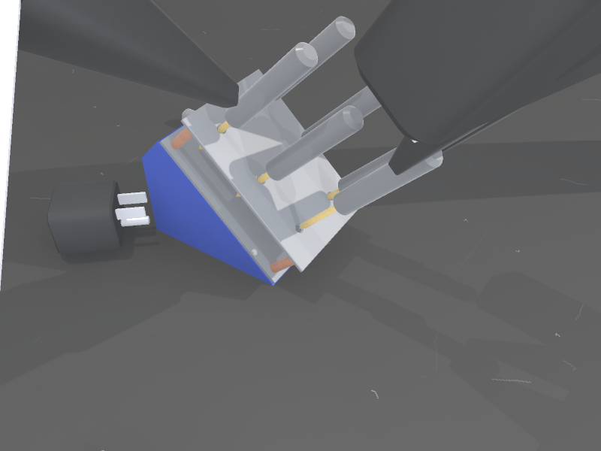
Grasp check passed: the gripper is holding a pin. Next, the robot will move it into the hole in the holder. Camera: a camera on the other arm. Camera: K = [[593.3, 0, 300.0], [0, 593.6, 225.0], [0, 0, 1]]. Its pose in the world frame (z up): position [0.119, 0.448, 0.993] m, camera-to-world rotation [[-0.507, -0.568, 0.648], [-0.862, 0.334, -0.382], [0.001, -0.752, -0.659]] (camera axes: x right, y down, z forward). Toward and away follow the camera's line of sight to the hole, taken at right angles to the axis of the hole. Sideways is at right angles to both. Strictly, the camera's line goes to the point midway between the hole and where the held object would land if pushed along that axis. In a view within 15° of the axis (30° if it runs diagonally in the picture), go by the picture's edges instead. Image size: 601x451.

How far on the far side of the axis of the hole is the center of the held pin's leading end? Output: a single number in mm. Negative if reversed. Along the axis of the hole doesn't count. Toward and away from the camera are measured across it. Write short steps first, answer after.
Tip at (299, 228), hole at (299, 228)
Gap along the axis ≈ 0.2 mm
Pushed straight in, it lands at (299, 228)
Its miss has a component of 0.0 px to the far side
Scale that way ≈ 1.56 px/mm
Offset = 0.0 / 1.56 = 0.0 mm
=> 0.0
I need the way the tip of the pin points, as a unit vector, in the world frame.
[0.61, 0.24, -0.75]
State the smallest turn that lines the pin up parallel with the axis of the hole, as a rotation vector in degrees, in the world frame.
[3, -1, 2]
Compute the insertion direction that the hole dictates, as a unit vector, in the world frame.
[0.62, 0.31, -0.72]
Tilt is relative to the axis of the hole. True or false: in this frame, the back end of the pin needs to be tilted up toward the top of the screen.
False
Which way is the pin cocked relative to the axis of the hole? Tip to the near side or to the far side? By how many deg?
Far side, 4°
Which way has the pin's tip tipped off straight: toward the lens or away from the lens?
Away from the lens, by 4°.
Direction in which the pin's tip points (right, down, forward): [-0.52, 0.30, 0.80]
